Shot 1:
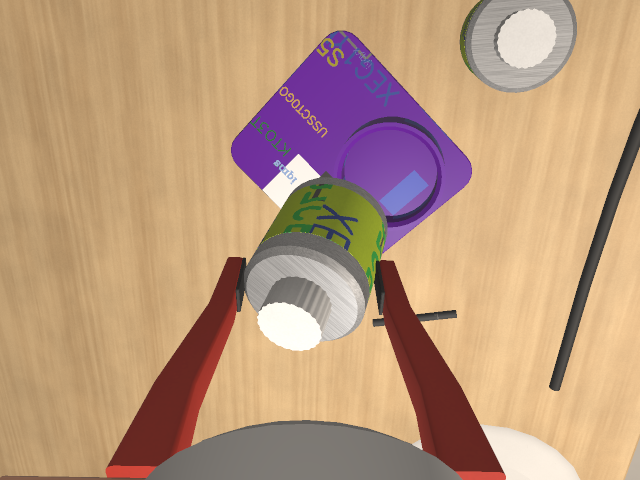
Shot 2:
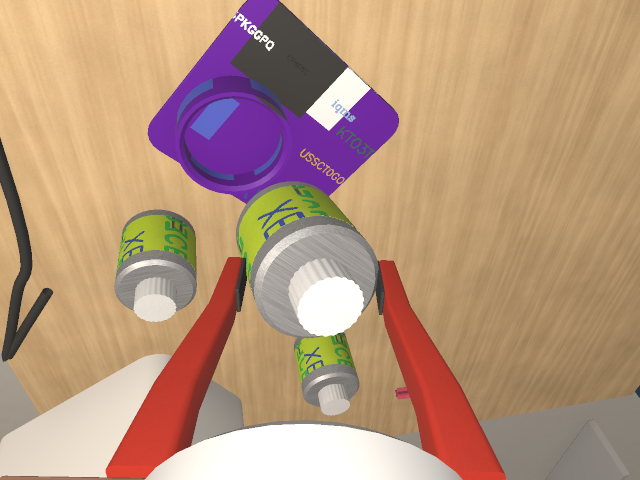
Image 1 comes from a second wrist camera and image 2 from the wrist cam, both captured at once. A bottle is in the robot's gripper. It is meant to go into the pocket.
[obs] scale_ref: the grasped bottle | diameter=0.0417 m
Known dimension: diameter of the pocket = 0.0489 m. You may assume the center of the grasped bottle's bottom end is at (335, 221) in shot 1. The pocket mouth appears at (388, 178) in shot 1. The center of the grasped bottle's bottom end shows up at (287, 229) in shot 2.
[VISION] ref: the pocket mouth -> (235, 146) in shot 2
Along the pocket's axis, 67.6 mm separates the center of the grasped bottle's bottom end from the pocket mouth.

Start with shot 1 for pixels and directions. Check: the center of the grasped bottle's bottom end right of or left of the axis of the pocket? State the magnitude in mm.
15 mm left
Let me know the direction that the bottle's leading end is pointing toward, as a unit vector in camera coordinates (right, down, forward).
[0.28, -0.59, 0.76]
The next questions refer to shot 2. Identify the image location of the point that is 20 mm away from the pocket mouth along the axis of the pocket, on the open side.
(238, 168)
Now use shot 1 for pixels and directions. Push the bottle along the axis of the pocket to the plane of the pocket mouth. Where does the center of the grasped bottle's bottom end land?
(356, 176)
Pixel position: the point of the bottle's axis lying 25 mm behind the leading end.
(318, 260)
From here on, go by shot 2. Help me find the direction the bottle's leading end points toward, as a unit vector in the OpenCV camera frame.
[-0.27, -0.42, 0.87]
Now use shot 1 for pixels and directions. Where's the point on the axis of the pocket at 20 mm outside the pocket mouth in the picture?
(385, 189)
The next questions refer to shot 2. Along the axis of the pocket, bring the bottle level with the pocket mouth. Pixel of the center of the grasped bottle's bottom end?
(267, 144)
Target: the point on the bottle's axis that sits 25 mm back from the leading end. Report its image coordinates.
(303, 257)
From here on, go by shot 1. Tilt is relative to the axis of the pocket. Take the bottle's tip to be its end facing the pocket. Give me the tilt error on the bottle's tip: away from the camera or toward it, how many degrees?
Toward the camera, 16°
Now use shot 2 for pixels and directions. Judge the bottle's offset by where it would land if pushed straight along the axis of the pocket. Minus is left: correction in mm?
-16 mm
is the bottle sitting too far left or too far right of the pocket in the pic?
too far right
